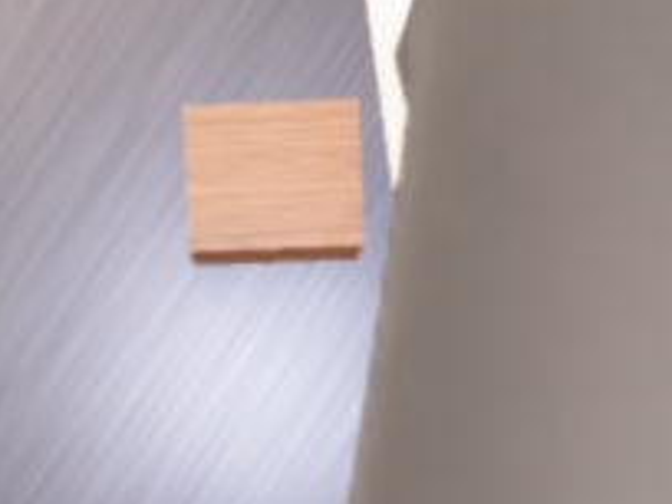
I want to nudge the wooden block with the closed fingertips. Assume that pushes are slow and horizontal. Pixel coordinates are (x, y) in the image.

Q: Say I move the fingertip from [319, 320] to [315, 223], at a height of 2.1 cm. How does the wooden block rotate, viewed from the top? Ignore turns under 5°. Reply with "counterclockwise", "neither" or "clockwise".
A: counterclockwise
